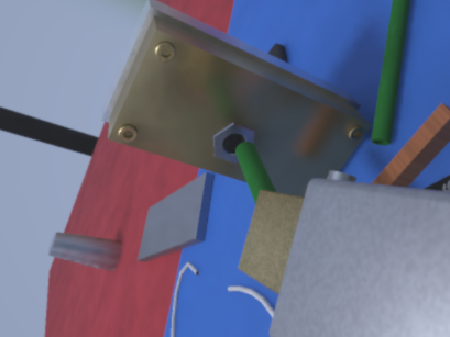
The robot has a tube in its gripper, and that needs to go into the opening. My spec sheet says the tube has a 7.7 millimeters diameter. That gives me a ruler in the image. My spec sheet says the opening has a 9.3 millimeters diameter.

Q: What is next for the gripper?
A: Move the tube 3.0 mm left and 2.6 mm farther from the camera. Then push it straight in.
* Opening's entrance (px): [234, 144]
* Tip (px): [245, 150]
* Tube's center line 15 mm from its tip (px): [255, 173]
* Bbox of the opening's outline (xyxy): [223, 134, 246, 154]
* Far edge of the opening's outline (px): [238, 153]
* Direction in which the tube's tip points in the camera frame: [-0.24, -0.51, 0.82]
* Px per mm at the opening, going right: 2.5
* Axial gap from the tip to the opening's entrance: 10.5 mm
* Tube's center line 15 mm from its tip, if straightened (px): [255, 173]
